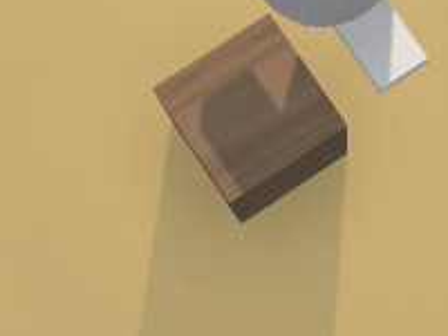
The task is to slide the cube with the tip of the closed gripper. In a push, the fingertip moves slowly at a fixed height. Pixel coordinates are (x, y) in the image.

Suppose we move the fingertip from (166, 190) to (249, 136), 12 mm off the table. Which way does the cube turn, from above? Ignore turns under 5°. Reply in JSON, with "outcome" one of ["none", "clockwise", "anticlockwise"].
{"outcome": "none"}
